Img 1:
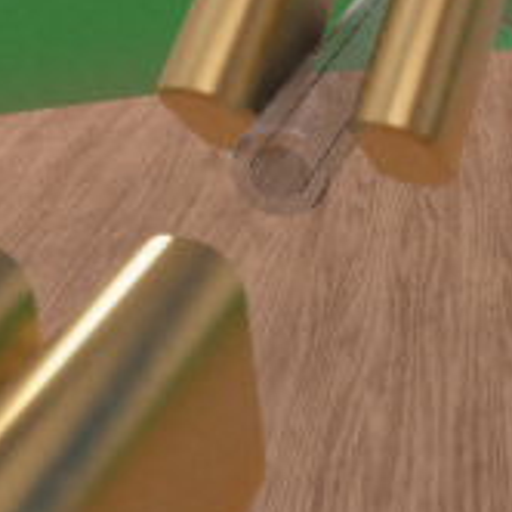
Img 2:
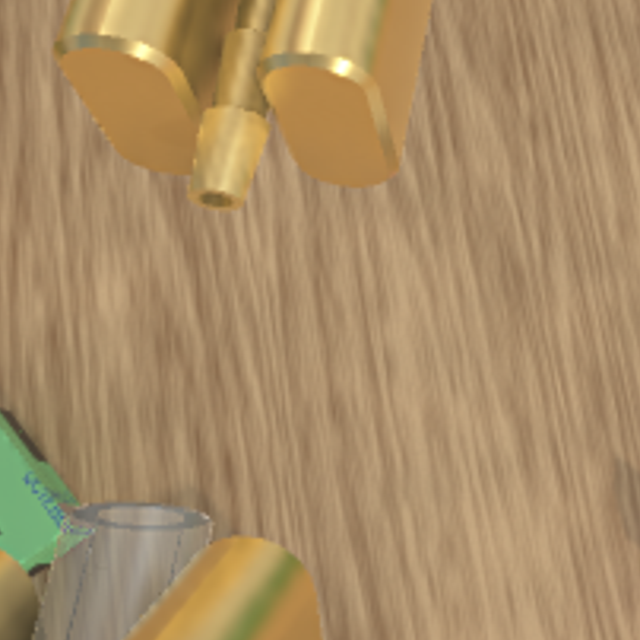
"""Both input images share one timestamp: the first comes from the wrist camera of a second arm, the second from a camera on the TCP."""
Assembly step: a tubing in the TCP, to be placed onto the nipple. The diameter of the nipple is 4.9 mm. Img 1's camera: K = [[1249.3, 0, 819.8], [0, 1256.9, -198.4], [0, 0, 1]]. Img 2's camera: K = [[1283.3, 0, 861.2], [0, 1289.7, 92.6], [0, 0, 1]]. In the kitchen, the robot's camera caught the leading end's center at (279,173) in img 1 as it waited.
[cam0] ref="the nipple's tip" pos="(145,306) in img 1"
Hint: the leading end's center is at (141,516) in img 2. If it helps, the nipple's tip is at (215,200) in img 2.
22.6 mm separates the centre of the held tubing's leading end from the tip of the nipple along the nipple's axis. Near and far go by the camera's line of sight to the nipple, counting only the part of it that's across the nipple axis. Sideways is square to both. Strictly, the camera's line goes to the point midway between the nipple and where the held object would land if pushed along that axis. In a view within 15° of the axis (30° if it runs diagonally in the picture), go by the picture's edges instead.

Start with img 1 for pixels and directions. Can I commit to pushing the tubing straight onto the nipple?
Not yet. Tilt the tubing's back end 2° to the right, pivoting on its leading end. Move the tubing 1.5 mm to the left and 1.8 mm toward the viewer. Then guide it straight on.

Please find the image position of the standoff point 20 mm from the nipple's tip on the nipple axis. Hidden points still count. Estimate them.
(264,164)

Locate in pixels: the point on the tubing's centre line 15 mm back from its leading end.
(335,95)

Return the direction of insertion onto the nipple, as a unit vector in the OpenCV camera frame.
[0.00, 0.23, -0.97]

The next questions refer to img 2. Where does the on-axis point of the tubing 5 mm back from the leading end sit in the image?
(123,594)

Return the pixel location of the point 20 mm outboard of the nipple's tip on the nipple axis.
(142,468)

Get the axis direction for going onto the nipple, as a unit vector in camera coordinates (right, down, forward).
[-0.01, -0.86, 0.51]

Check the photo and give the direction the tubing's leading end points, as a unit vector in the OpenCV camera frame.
[-0.05, -0.86, 0.51]

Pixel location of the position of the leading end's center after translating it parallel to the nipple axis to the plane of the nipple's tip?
(222,213)

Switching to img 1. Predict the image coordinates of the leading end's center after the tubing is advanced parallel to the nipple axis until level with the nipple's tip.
(149,334)
